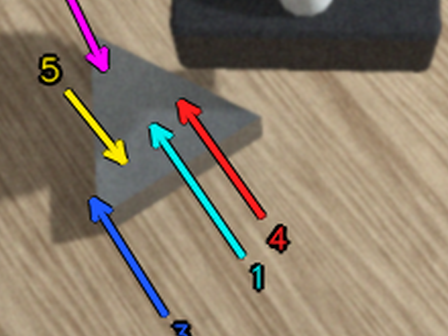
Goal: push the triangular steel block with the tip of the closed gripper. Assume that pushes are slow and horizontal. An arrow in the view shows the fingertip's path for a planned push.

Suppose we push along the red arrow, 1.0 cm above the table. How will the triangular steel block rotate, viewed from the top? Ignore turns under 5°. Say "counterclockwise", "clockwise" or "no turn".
counterclockwise
